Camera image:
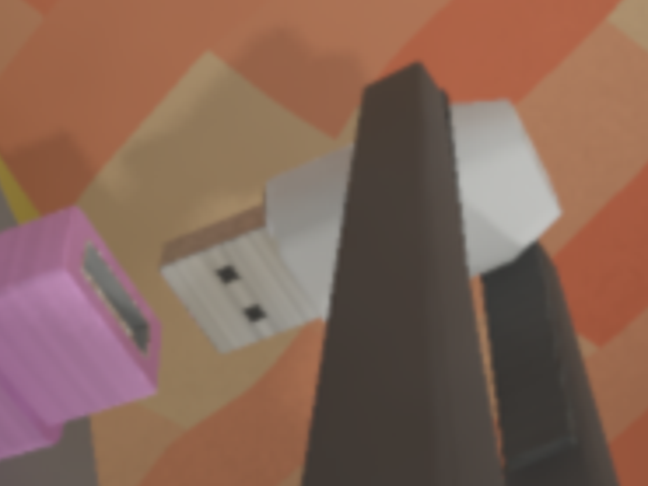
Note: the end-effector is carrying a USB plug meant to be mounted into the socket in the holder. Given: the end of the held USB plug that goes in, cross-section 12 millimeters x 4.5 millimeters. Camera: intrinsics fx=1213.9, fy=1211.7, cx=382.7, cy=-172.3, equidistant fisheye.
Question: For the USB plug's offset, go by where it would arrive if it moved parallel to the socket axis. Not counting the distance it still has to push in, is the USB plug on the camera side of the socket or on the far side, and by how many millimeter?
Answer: On the camera side, 2 mm.
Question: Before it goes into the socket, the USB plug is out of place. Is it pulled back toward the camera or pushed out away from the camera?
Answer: Pulled back
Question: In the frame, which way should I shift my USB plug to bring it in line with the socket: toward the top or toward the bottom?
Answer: top
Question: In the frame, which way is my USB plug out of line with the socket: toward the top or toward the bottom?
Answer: bottom
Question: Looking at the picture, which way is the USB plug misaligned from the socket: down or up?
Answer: Down
